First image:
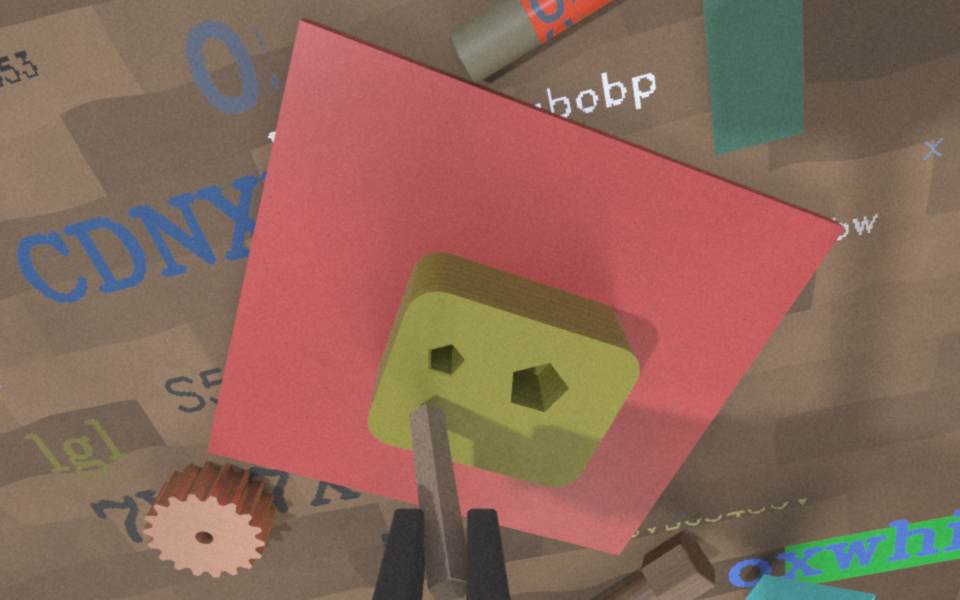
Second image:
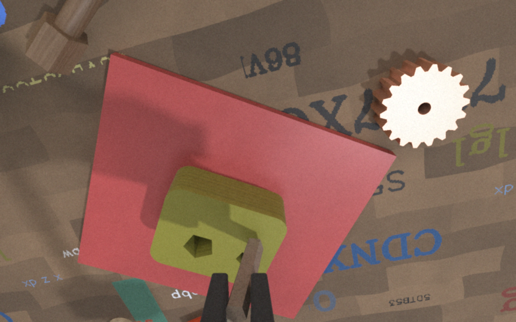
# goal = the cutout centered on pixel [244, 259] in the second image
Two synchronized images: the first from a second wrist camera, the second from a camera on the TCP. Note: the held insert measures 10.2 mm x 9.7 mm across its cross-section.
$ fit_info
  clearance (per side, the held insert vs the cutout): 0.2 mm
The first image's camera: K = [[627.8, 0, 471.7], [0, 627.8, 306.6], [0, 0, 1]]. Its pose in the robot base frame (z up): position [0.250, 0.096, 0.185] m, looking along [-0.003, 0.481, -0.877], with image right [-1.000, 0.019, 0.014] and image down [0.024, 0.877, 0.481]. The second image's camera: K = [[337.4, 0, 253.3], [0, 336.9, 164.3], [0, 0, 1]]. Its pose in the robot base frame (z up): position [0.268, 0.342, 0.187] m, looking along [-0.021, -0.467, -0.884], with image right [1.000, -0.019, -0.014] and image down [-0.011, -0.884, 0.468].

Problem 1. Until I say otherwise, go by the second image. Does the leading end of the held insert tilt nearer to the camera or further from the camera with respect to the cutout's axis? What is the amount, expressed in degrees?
8° further
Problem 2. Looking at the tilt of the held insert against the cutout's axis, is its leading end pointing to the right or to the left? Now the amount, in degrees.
9° right
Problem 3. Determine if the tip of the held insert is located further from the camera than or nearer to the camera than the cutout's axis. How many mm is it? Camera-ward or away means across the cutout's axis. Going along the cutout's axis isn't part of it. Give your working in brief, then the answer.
The second image: leading end at (254, 245), cutout at (244, 259)
The first image: leading end at (426, 416), cutout at (445, 360)
Let g be the gap along the axis, d the offset away from the second image's camera, and s the offset to the right in the second image
s ≈ 5.4 mm
In the second image it looks -8.3 mm out along the axis: 0.69 g + 0.72 d - 0.01 s = -8.3
In the first image it looks 16.4 mm out along the axis: 0.55 g - 0.83 d + 0.02 s = 16.4
Solving: g = 5.0 mm, d = -16.3 mm
So: 16.3 mm nearer
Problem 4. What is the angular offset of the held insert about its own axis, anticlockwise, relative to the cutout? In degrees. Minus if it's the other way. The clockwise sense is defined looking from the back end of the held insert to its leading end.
20
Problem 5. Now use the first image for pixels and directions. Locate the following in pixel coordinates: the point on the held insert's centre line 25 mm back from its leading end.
(436, 486)
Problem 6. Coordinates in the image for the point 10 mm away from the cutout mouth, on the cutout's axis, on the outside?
(445, 381)
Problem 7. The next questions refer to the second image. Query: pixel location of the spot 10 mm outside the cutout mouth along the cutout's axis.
(244, 272)
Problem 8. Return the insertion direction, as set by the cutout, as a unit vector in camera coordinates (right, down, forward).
[0.01, -0.47, 0.88]
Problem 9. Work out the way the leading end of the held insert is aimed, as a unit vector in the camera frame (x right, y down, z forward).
[0.16, -0.33, 0.93]
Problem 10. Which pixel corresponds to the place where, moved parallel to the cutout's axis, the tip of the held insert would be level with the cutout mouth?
(254, 239)
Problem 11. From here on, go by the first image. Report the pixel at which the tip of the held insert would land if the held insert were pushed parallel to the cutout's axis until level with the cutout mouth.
(427, 405)
